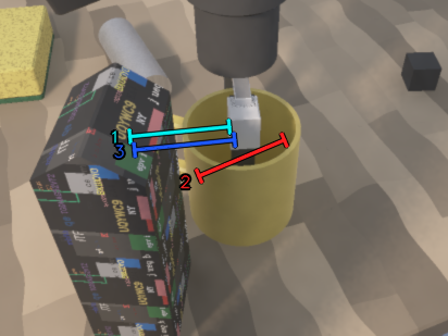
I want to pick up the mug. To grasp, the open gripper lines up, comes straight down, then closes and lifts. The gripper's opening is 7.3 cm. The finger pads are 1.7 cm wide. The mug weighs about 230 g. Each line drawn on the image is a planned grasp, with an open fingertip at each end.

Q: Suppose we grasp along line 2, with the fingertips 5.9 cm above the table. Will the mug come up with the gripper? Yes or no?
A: No
